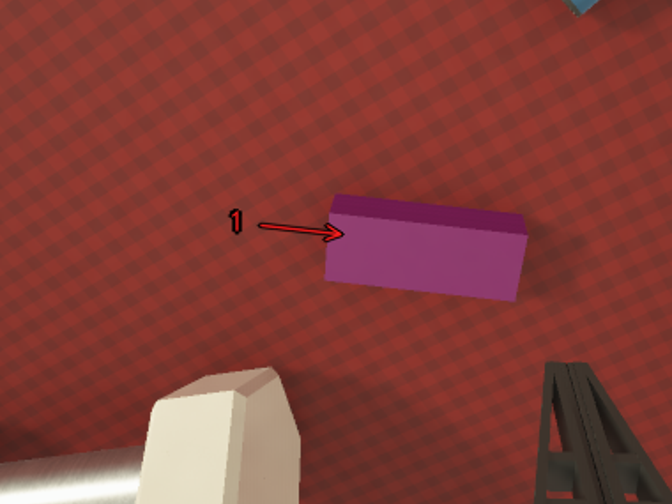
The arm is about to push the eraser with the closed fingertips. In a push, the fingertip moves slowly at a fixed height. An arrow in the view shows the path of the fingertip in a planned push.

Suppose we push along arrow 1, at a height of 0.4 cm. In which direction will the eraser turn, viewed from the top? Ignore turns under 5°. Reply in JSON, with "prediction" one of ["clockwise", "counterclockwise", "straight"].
{"prediction": "straight"}
